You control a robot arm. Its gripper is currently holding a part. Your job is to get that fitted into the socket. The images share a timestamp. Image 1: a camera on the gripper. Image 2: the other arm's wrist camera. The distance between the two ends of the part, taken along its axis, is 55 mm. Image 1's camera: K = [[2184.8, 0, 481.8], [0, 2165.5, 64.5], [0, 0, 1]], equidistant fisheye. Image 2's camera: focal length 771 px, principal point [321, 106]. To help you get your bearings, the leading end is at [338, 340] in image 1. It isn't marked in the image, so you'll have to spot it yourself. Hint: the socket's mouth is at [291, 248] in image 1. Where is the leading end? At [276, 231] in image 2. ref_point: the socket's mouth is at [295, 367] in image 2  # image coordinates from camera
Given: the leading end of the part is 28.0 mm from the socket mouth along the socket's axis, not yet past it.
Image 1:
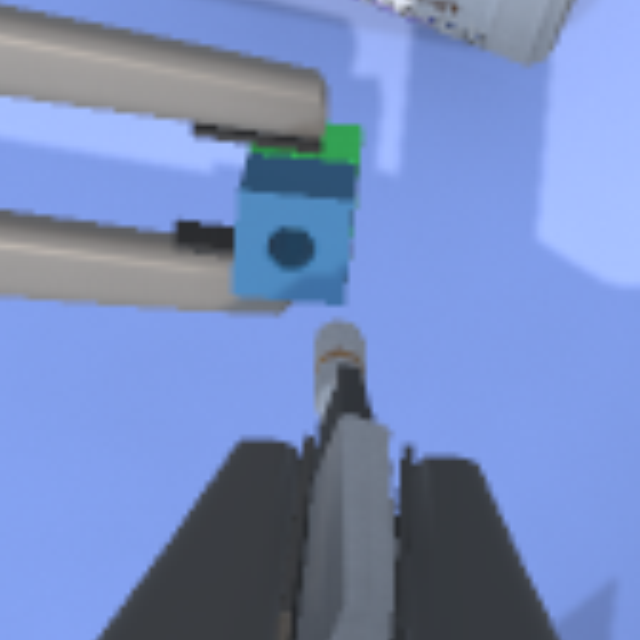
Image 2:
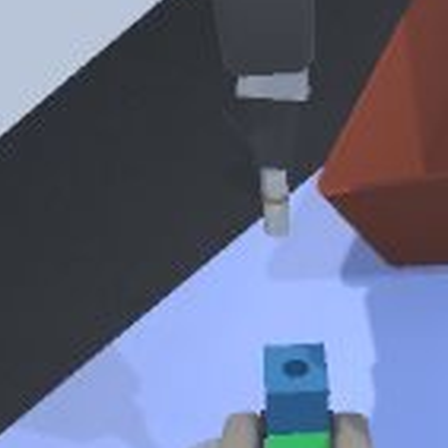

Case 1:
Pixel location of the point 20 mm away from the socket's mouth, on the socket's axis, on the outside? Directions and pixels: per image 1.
[276, 327]

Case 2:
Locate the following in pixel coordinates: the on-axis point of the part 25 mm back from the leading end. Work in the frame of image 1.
[342, 467]

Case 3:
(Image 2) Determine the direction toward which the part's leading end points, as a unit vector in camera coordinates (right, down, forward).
[0.00, 0.91, 0.41]

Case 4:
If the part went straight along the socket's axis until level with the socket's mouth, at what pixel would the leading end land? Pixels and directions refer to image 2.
[279, 344]

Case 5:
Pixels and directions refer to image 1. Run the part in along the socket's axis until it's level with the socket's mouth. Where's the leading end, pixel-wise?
[352, 228]

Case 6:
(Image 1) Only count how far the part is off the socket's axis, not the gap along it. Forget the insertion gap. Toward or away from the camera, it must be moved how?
Away from the camera

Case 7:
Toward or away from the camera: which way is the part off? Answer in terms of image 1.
Toward the camera

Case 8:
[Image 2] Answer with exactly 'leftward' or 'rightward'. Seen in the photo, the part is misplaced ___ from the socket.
leftward

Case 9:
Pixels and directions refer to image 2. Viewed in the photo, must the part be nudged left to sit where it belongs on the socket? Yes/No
No

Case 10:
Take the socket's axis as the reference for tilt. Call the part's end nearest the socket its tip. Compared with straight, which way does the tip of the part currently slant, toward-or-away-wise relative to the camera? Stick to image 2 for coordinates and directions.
Toward the camera

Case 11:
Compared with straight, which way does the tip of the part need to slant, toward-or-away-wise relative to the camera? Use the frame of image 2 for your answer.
Away from the camera
